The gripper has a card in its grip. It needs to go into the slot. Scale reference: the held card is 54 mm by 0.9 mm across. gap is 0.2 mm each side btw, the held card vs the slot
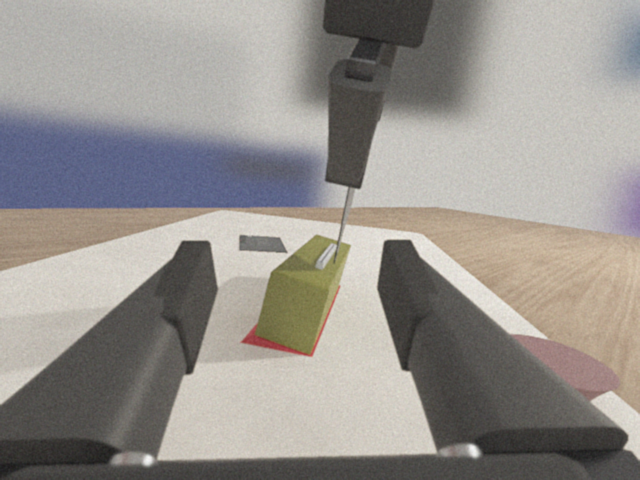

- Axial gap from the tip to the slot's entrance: 0.0173 m
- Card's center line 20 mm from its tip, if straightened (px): [352, 199]
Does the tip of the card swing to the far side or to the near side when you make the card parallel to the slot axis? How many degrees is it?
35° to the near side
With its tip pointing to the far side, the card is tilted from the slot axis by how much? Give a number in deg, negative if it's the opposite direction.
35
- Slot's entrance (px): [328, 252]
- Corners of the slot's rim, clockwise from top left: [332, 244], [334, 245], [322, 262], [320, 261]
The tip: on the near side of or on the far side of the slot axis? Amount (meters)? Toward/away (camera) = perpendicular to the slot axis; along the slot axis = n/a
Hard to tell from this view: somewhere between 0.0100 m to the near side and 0.0020 m to the far side. A closer look or another angle would help.
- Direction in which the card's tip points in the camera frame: [-0.07, 0.67, 0.74]
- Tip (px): [343, 231]
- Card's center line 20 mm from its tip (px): [348, 206]
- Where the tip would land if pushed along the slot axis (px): [335, 257]
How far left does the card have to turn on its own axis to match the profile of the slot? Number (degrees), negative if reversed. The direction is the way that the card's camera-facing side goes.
3
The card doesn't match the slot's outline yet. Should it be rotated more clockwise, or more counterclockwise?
It should be rotated more clockwise.
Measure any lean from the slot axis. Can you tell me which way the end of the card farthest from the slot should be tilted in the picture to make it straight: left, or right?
Right
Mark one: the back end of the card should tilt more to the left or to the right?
right
